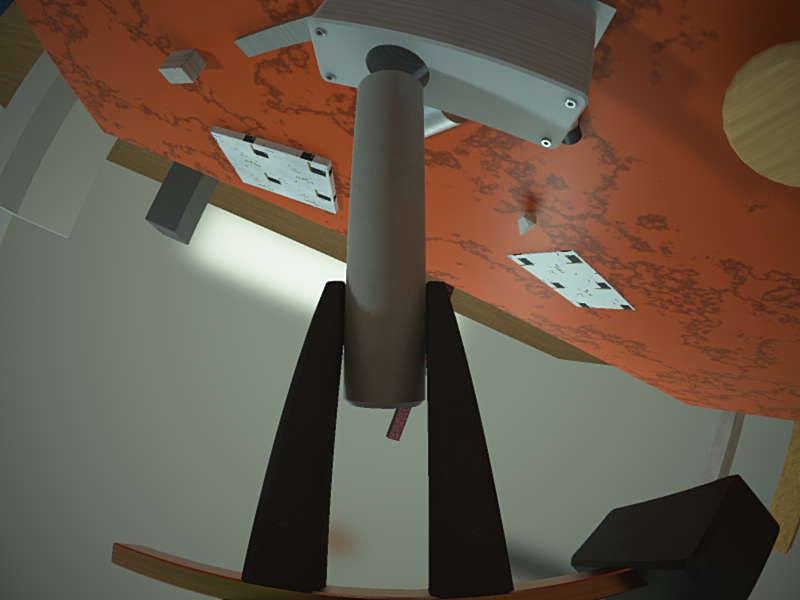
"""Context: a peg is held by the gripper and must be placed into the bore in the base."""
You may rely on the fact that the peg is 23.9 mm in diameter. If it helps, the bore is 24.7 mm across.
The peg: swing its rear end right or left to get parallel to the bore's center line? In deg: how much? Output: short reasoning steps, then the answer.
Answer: Leading end at [390, 87]
50 mm back along its center line: [387, 210]
If it were straight, that would be at [334, 201]
The difference has a component of 50.6 px right
At about 3.16 px/mm, that's 50.6 / 3.16 = 16.0 mm
Its rear end leans asin(16.0 / 50) = 19° that way, so its leading end points left
So: Left, 19°

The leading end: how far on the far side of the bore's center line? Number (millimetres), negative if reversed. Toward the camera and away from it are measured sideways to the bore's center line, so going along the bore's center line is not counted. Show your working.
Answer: Leading end at [390, 87], bore at [397, 69]
Gap along the axis ≈ 5.8 mm
Pushed straight in, it lands at [396, 77]
Its miss has a component of 7.8 px farther from the camera
Scale that way ≈ 1.68 px/mm
Offset = 7.8 / 1.68 = 4.6 mm
So: 4.6

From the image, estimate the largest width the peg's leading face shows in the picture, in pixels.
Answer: 56 px

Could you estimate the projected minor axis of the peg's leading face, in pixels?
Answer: 34 px

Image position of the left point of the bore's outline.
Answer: [366, 55]

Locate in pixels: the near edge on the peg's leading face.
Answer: [398, 70]

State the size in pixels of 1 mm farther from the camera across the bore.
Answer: 1.7

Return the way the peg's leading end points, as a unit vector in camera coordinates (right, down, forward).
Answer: [0.01, -0.99, 0.16]

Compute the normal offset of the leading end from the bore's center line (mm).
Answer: 4.7 mm

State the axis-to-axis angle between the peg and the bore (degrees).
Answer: 19°
